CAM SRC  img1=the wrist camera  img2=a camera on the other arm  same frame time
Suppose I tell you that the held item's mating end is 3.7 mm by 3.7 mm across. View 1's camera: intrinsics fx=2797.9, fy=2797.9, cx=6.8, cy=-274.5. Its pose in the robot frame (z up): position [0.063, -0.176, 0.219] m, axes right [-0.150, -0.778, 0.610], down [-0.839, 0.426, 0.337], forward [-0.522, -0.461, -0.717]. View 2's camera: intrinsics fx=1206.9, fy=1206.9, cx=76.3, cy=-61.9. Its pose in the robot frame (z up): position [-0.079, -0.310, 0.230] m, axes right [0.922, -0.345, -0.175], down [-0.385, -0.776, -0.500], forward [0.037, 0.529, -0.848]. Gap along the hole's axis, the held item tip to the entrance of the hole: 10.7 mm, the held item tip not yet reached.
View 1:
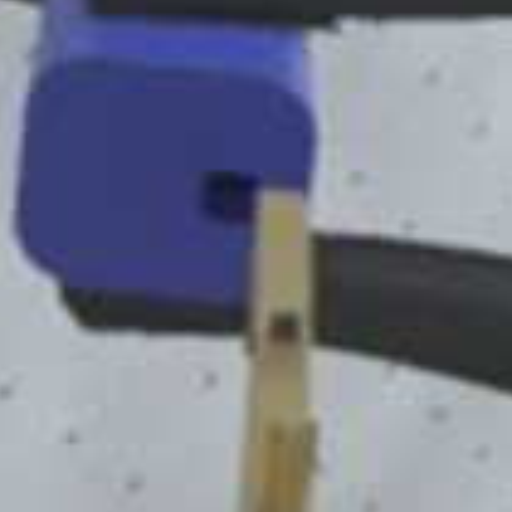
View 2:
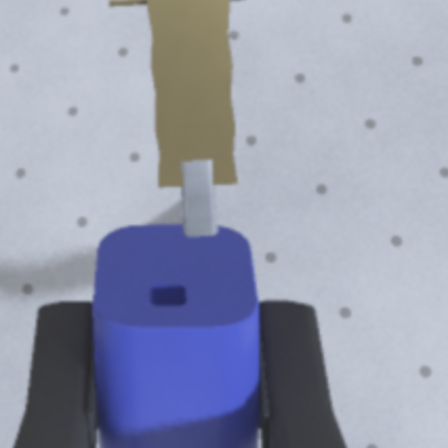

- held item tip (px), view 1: (280, 214)
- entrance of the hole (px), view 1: (228, 197)
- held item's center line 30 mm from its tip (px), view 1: (277, 425)
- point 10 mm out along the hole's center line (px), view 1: (229, 252)
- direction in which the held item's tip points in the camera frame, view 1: [0.10, -0.27, 0.96]
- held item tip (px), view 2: (200, 228)
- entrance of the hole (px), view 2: (168, 295)
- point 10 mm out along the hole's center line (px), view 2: (166, 218)
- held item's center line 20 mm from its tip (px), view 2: (191, 58)
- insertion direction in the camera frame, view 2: [0.04, 0.96, 0.29]
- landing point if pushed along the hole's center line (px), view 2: (201, 312)
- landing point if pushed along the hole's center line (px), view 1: (277, 156)
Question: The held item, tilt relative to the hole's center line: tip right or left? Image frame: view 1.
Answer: right
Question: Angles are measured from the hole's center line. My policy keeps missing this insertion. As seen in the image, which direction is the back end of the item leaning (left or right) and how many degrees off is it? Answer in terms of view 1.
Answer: Left, 1.7 degrees
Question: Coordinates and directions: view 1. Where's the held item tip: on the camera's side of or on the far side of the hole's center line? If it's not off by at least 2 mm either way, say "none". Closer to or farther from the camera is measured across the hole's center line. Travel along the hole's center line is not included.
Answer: camera's side
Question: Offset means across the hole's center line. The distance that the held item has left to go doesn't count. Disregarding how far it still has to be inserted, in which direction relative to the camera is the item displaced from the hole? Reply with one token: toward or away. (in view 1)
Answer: toward
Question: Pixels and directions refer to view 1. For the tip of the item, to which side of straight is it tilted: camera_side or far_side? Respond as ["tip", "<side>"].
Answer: ["tip", "camera_side"]
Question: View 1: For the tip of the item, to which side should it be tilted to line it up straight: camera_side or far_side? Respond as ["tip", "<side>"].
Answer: ["tip", "far_side"]
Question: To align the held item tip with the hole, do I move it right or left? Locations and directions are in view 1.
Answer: left
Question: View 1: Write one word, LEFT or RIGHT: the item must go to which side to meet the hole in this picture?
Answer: LEFT
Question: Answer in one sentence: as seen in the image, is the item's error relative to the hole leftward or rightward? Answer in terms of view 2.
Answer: Its error is rightward.
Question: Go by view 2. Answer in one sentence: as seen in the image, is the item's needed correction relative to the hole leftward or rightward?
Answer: Its needed correction is leftward.
